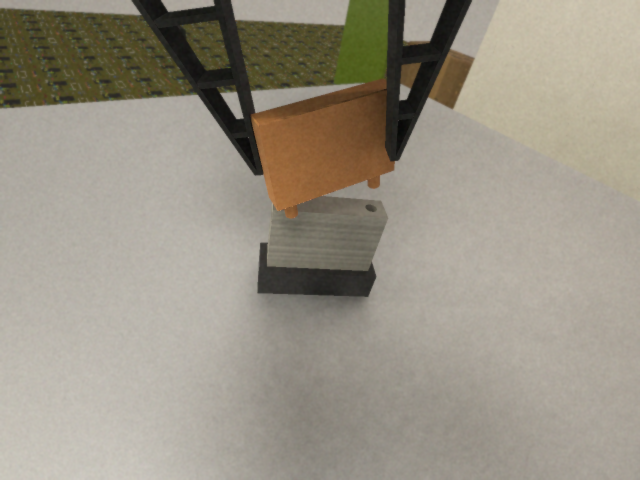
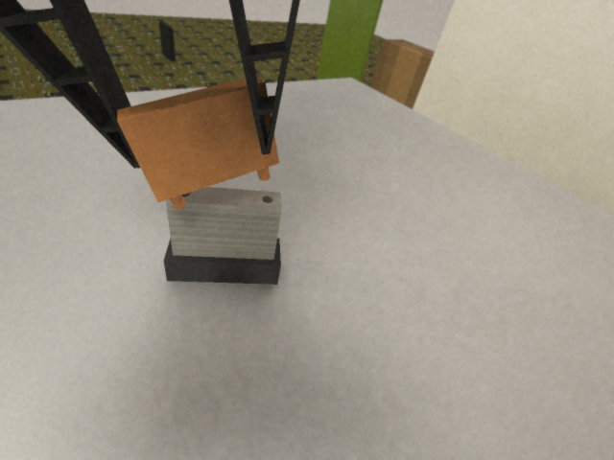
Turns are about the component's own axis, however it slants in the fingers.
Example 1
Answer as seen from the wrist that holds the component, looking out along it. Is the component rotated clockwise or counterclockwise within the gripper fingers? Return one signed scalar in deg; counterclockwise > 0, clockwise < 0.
23

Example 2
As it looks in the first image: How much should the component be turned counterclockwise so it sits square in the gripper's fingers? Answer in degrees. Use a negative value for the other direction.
-23
